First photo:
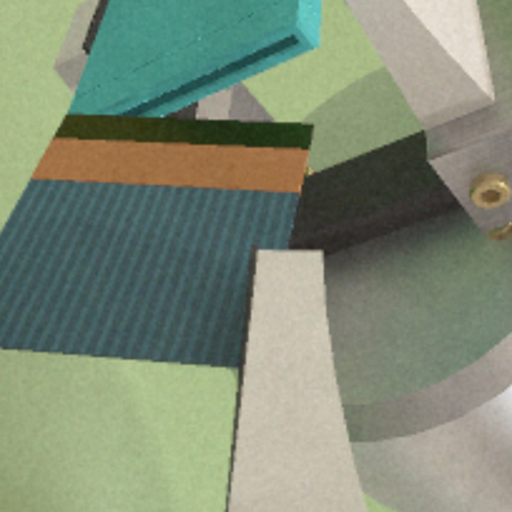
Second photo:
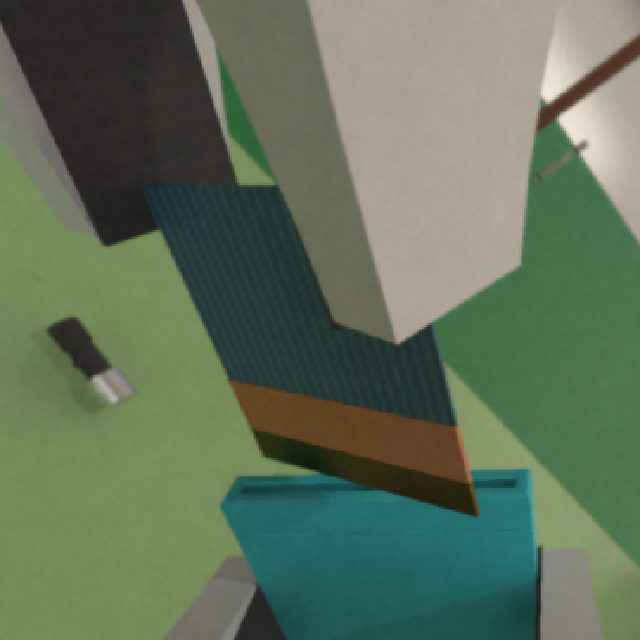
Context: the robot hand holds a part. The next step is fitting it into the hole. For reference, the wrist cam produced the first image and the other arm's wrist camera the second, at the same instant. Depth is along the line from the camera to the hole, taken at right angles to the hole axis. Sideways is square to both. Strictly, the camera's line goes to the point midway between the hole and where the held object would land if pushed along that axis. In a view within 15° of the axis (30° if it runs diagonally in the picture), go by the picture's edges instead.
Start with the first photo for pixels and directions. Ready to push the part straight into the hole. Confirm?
No. Swing the part's rear end 7° to the right, pivoting on its leading end. Roll it 27° anticlockwise, as seen from its rear end. Move the part 1 mm to the left and 2 mm toward the viewer. Then push it straight in.

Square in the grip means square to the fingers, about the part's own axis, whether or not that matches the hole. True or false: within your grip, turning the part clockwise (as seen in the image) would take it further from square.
False

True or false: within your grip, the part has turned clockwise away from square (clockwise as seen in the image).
False
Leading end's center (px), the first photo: (187, 120)
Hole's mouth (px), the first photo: (184, 91)
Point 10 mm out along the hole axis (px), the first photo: (169, 156)
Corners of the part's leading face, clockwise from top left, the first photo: (71, 113), (308, 123), (308, 126), (73, 117)
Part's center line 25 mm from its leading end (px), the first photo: (112, 312)
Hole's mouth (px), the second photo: (378, 484)
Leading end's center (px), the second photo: (361, 483)
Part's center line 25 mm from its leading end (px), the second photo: (272, 240)
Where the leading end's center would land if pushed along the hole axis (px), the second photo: (366, 499)
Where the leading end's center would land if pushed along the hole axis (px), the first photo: (191, 105)

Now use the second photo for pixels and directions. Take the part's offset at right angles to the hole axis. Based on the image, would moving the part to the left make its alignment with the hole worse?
Yes
